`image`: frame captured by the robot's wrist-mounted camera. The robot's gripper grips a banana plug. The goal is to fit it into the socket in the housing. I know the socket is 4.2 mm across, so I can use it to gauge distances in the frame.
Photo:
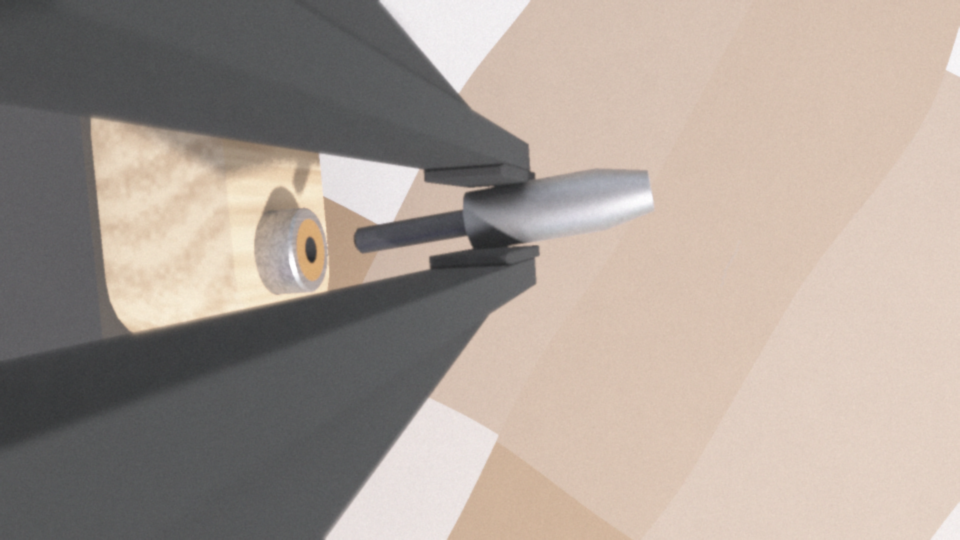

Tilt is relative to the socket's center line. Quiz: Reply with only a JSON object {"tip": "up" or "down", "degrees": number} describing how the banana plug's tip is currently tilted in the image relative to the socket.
{"tip": "down", "degrees": 5}
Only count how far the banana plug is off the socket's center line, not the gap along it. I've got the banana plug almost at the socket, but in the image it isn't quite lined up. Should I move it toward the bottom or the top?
bottom
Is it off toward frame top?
Yes
